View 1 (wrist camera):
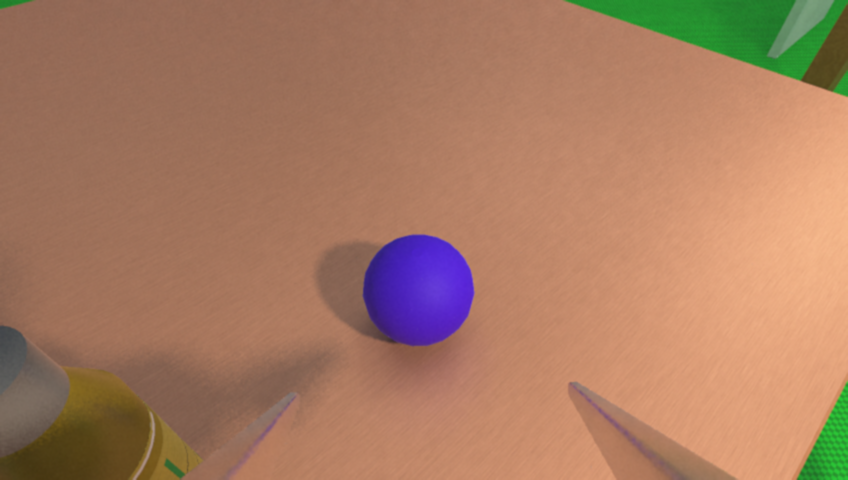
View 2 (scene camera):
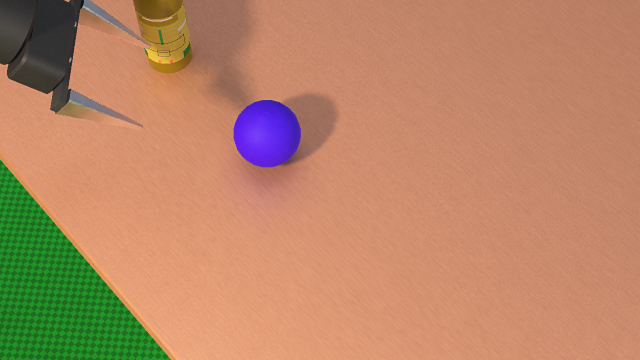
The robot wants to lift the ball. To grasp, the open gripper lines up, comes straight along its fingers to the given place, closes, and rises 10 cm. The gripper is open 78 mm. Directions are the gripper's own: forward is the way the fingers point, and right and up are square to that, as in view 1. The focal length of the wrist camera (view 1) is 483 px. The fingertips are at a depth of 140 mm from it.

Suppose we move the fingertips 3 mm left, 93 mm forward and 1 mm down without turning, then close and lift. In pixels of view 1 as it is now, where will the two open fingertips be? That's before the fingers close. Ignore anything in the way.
(340, 313) and (501, 308)

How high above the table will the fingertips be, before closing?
44 mm

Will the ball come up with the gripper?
No.

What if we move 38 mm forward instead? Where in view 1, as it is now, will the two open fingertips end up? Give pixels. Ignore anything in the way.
(323, 352) and (535, 344)

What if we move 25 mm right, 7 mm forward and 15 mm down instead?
(387, 430) and (638, 420)

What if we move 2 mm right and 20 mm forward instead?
(318, 371) and (553, 362)

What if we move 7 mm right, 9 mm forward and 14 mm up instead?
(327, 341) and (582, 331)
